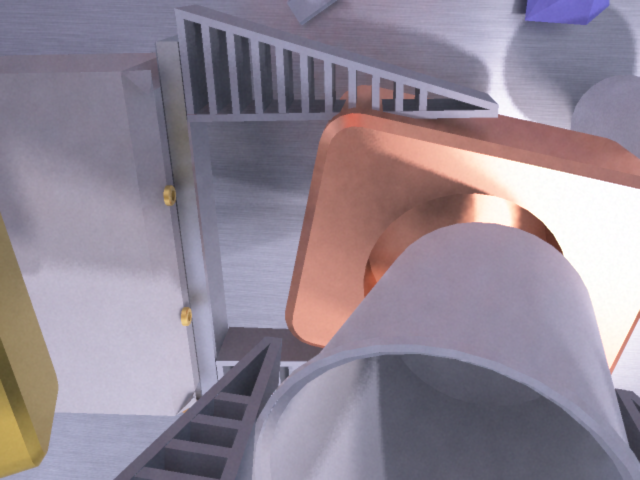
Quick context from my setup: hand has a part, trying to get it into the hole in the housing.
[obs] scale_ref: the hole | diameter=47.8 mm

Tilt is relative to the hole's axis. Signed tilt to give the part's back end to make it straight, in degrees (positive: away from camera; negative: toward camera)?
+5°
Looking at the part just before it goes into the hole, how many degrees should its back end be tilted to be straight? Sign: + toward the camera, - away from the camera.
-5°
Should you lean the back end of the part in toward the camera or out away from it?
away
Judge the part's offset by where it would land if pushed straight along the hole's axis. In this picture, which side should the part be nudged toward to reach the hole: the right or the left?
It should be nudged toward the left.
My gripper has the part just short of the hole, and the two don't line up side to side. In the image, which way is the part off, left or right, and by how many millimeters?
Right, 2.4 mm
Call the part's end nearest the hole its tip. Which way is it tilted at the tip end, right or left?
right
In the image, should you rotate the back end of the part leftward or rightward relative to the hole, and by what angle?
Rightward, 13°
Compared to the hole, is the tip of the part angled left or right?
Right.
